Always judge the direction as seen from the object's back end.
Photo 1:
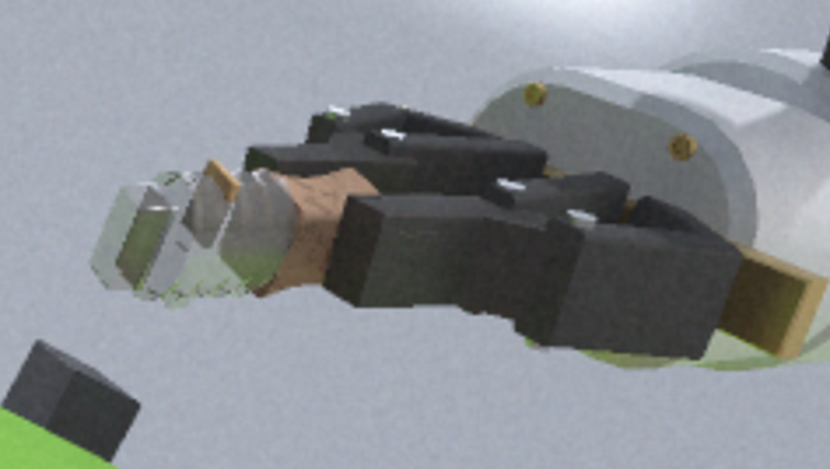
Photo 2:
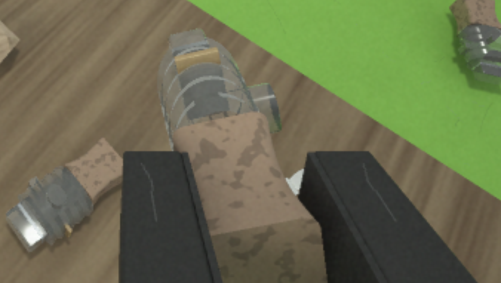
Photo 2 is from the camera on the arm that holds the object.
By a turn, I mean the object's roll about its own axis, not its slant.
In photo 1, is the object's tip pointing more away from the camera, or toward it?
toward

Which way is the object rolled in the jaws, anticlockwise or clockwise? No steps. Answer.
anticlockwise
